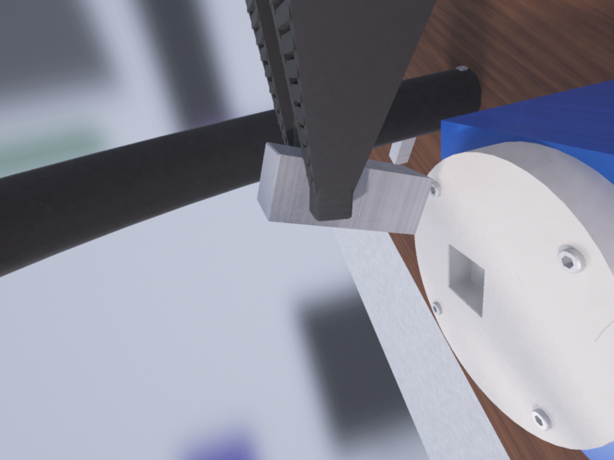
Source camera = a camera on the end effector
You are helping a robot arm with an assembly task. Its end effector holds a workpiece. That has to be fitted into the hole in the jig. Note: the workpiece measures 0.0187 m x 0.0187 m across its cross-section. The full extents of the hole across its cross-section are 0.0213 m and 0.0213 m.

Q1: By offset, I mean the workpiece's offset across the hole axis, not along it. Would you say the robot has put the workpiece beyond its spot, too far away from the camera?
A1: No
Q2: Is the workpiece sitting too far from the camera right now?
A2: No
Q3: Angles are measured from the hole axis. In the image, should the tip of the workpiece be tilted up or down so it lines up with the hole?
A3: up
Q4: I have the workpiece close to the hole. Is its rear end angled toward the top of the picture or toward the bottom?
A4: Top
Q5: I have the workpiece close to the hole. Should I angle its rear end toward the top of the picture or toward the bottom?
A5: Bottom
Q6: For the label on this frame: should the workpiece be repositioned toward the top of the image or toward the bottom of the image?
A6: Bottom
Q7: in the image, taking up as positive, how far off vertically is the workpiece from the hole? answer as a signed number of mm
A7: +33.5 mm
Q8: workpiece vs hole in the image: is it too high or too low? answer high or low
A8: high
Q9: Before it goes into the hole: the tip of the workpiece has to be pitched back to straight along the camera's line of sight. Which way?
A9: Toward the lens
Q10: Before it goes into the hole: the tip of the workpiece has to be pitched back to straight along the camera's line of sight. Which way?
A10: Toward the lens
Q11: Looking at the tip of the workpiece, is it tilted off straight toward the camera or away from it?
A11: Away
